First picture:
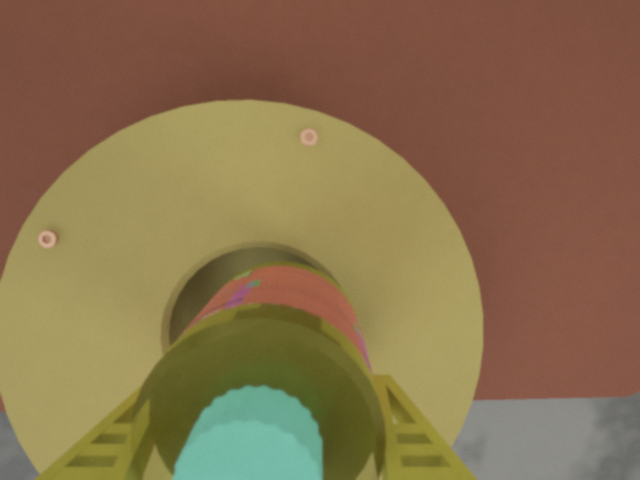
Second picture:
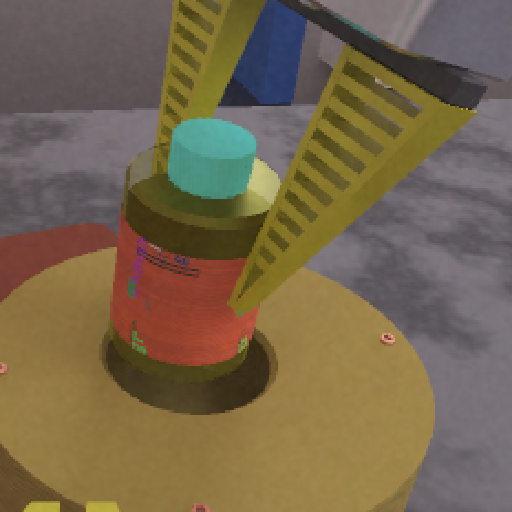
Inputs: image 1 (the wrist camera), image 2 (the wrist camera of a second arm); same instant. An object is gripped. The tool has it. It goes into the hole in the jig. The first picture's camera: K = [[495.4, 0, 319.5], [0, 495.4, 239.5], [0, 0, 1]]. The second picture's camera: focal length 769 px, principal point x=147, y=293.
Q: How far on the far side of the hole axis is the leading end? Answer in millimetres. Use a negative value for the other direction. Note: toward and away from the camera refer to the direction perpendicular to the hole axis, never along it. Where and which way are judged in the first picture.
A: -0.4
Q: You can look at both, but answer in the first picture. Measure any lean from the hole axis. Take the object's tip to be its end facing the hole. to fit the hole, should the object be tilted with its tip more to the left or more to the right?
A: left
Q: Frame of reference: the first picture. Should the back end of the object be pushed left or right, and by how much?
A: Right, 6°
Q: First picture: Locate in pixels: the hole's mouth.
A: x=258, y=336
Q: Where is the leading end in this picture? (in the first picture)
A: x=282, y=336
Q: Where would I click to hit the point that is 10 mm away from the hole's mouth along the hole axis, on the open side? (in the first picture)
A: x=258, y=347
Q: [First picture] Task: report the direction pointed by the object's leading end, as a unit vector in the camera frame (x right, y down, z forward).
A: [0.00, -0.13, 0.99]
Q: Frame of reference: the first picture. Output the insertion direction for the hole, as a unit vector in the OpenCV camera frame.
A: [-0.10, -0.13, 0.99]
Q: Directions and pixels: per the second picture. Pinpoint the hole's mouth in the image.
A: x=189, y=353
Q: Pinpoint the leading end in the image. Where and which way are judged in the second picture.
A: x=178, y=336
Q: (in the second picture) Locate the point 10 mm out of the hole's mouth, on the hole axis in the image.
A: x=192, y=328
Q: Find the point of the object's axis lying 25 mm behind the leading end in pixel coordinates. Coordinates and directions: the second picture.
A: x=189, y=275
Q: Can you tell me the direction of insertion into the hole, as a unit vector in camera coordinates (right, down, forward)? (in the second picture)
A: [-0.07, 0.83, 0.55]
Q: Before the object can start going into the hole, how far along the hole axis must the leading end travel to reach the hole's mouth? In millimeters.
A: 2.2 mm
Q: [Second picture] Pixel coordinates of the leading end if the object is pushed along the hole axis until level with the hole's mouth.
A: x=177, y=341
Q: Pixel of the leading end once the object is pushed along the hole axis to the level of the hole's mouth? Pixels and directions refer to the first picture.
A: x=282, y=334
